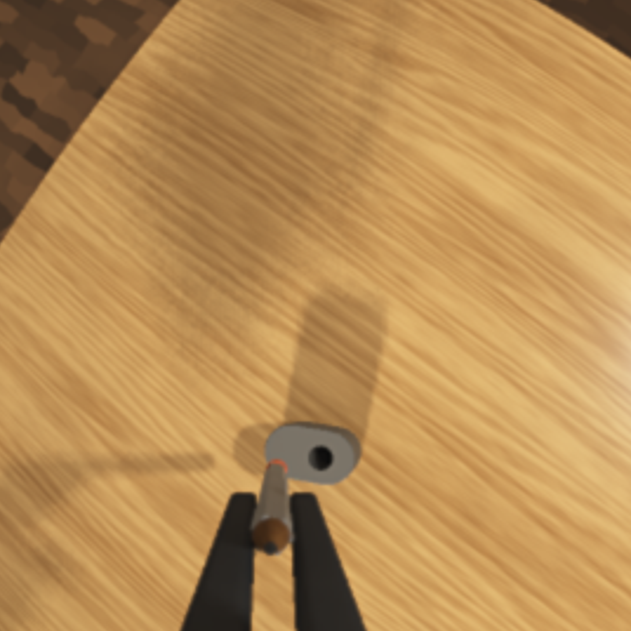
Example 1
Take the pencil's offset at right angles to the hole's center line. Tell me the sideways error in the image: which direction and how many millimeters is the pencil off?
Left, 11.0 mm

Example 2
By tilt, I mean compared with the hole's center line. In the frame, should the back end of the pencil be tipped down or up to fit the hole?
down

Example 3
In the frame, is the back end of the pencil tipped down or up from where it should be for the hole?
up

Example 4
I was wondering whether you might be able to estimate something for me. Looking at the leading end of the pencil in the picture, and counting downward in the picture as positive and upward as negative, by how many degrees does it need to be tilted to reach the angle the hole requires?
-2°

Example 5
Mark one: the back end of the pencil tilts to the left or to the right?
right
